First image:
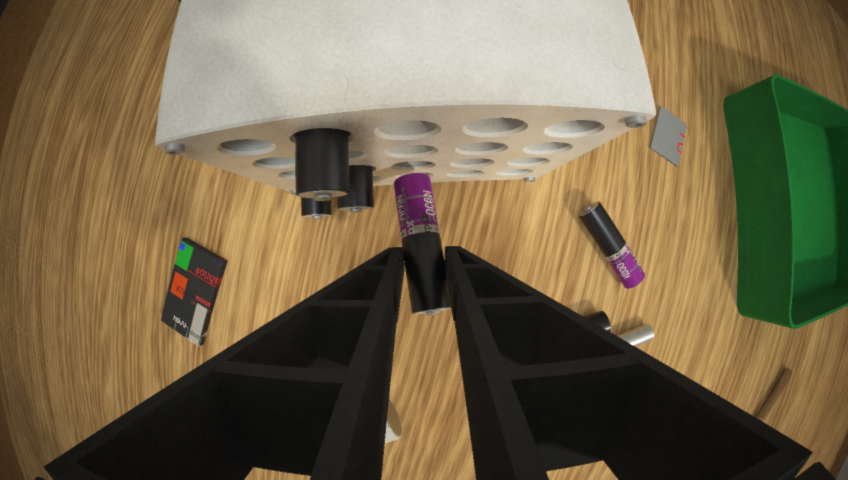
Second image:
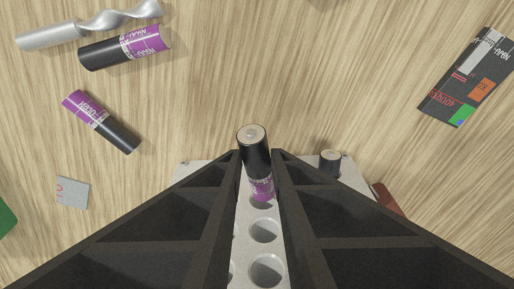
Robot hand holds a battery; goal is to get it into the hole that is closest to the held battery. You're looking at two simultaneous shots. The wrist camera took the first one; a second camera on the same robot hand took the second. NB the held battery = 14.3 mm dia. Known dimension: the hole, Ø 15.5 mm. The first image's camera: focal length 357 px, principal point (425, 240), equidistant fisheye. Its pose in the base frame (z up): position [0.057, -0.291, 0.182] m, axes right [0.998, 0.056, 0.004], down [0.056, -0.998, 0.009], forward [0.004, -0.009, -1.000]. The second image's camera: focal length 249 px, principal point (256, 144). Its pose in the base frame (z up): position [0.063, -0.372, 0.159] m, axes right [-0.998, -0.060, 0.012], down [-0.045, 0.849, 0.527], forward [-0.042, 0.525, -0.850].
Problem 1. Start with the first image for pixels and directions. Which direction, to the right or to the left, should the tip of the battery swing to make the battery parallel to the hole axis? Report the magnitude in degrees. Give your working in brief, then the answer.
Tip at (411, 180)
50 mm back along its center line: (432, 311)
If it were straight, that would be at (418, 310)
The difference has a component of 12.9 px to the right
At about 2.72 px/mm, that's 12.9 / 2.72 = 4.7 mm
Its rear end leans asin(4.7 / 50) = 5° that way, so its tip points to the left
Final answer: right, 5 deg

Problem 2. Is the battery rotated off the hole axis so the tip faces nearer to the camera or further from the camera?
further

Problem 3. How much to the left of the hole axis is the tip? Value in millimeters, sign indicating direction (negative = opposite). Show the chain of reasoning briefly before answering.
Tip at (411, 180), hole at (413, 165)
Gap along the axis ≈ 5.7 mm
Pushed straight in, it lands at (411, 166)
Its miss has a component of 1.9 px to the left
Scale that way ≈ 2.59 px/mm
Offset = 1.9 / 2.59 = 0.7 mm
Final answer: 0.7

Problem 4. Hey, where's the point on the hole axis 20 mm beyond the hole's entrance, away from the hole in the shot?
(415, 217)

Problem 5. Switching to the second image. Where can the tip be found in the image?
(264, 191)

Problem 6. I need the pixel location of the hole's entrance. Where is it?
(263, 199)

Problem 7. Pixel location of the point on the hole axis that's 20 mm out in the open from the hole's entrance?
(262, 173)

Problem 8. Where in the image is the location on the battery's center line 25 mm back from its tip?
(258, 166)

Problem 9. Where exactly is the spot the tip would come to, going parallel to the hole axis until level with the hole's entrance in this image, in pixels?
(264, 198)
